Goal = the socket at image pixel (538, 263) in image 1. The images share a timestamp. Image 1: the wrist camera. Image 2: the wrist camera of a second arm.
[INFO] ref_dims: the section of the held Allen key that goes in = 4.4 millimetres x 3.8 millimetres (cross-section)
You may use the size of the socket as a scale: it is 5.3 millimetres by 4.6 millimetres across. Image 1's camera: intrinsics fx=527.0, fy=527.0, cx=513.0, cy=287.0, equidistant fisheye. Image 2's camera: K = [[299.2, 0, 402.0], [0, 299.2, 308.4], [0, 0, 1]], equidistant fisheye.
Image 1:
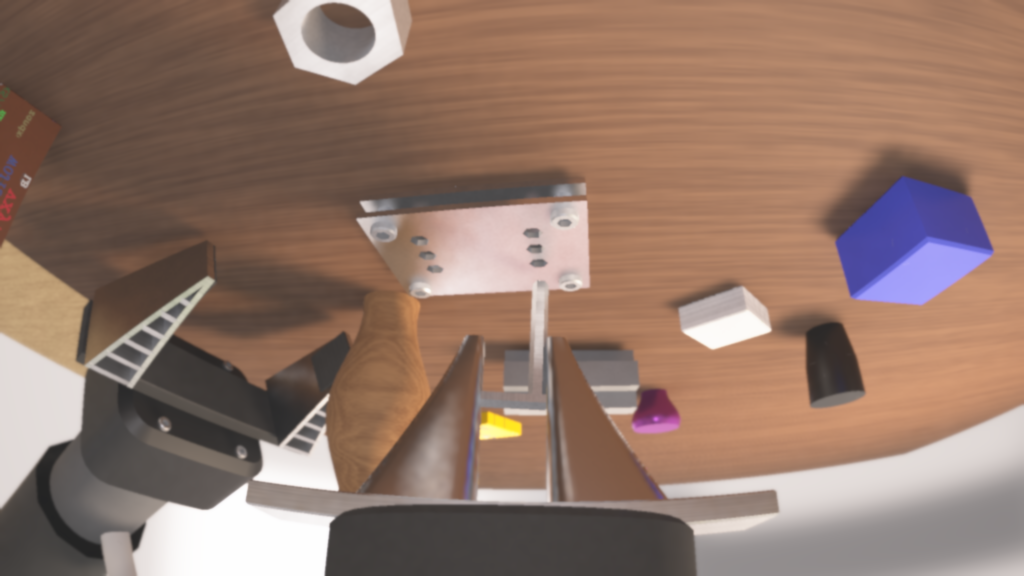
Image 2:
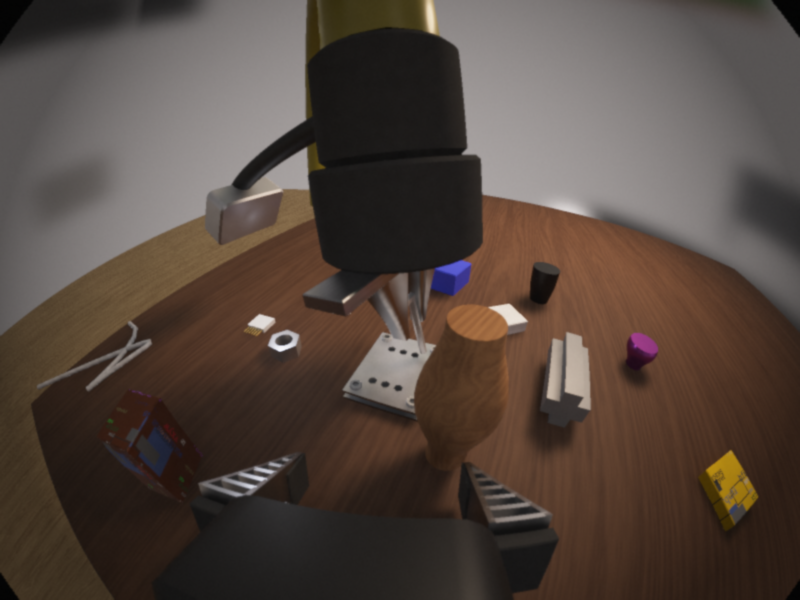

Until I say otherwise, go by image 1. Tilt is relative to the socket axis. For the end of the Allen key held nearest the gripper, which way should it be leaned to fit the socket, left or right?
right
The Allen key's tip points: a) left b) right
b
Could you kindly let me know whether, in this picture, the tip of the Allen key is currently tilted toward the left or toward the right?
The tip is tilted toward the right.
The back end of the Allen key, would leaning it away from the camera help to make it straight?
Yes
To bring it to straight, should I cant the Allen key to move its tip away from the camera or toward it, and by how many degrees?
Tip toward the camera, 15°
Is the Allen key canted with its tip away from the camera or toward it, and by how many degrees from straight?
Tip away from the camera, 15°
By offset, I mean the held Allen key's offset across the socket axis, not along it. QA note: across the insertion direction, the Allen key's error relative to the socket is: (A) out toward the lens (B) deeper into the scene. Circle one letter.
B
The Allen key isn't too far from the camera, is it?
Yes, it is.
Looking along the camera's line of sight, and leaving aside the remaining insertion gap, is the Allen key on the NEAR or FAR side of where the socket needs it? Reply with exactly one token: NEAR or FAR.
FAR
